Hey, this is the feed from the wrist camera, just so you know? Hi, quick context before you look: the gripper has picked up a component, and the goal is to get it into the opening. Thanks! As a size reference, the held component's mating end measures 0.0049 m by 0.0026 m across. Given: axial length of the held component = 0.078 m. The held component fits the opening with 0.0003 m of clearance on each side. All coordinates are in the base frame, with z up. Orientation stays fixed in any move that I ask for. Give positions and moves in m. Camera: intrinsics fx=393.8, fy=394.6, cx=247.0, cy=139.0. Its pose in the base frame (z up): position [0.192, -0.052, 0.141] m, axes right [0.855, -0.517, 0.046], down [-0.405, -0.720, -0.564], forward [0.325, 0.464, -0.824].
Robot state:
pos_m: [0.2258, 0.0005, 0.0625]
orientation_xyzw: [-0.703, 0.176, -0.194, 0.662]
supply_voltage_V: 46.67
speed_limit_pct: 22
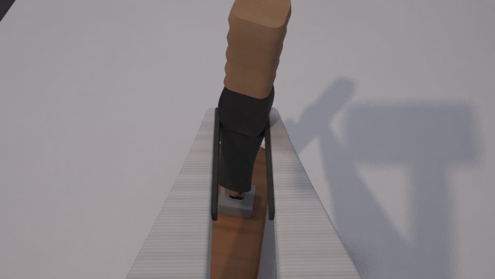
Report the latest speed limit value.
22%

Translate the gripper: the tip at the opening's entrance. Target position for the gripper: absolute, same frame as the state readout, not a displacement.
[0.2271, -0.0008, 0.0613]
